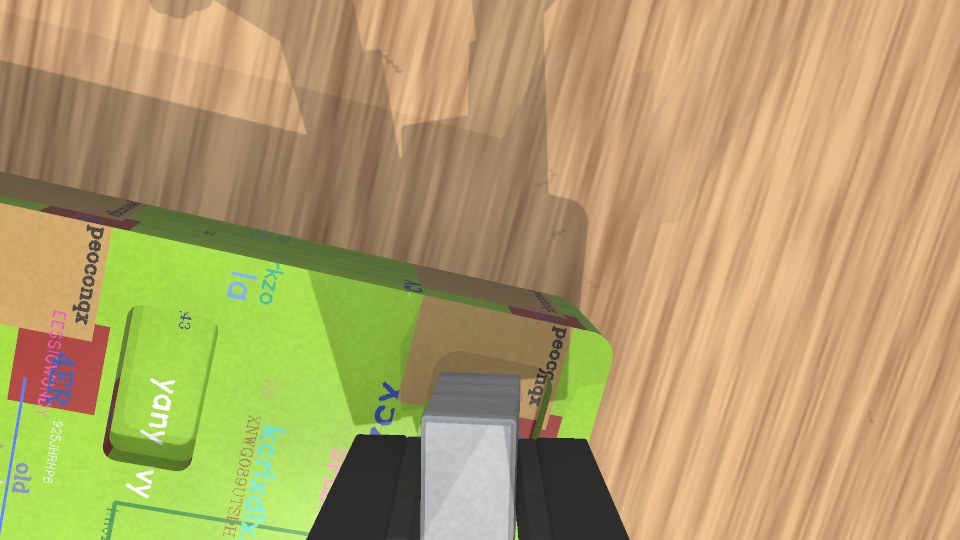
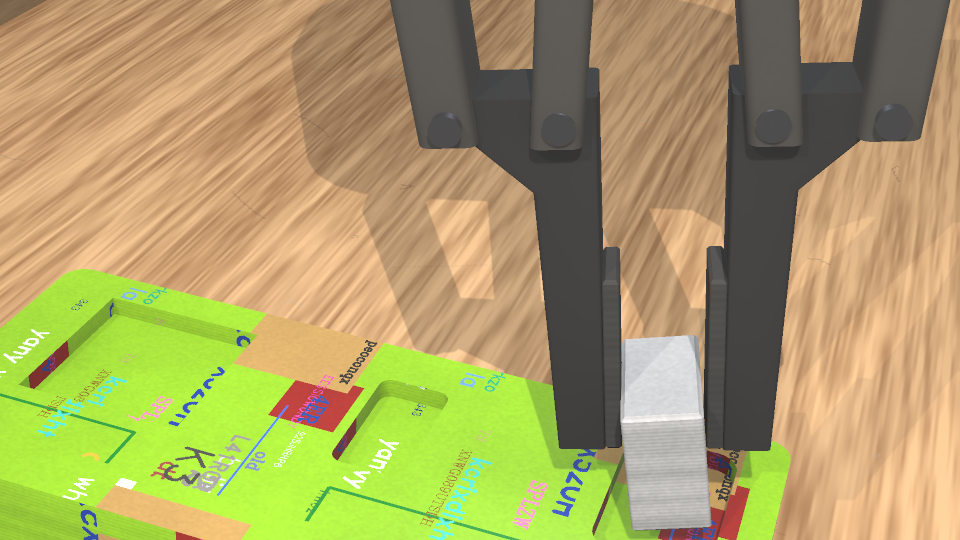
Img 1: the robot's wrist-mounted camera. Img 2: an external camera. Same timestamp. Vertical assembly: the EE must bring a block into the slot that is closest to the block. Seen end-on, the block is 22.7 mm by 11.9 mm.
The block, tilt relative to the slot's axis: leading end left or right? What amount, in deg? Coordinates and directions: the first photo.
right, 10.4°
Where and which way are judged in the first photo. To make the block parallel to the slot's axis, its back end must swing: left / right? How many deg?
right, 10.4°
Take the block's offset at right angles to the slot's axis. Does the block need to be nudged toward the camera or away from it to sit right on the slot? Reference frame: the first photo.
Away from it
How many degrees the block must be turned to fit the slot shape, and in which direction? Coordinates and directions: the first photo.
13.2° clockwise
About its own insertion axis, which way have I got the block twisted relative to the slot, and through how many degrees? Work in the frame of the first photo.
Counterclockwise, through 13.2 degrees.
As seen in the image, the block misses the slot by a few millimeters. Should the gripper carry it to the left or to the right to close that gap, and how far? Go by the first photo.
To the left, 0.7 mm
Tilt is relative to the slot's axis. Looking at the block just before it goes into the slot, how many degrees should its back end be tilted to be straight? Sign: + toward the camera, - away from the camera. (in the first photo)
-5.9°
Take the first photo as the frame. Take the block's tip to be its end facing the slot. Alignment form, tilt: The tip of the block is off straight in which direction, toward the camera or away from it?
The tip is off straight by 5.9° away from the camera.
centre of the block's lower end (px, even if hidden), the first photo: (478, 445)
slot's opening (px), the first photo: (475, 449)
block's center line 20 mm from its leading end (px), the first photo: (467, 502)
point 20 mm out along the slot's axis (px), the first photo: (494, 512)
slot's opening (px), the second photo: (667, 498)
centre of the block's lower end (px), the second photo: (670, 485)
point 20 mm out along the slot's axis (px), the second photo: (685, 396)
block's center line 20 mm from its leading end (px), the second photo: (660, 378)
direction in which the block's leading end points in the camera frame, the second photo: [0.13, 0.88, 0.46]
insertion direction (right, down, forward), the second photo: [-0.06, 0.85, 0.52]
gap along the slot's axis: 1.7 mm
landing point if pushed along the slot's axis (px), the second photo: (668, 493)
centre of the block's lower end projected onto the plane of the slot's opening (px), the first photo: (477, 441)
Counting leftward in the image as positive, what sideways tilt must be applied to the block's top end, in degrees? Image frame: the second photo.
-11.9°
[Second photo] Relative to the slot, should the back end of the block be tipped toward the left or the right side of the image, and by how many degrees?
Toward the right side, 11.9 degrees
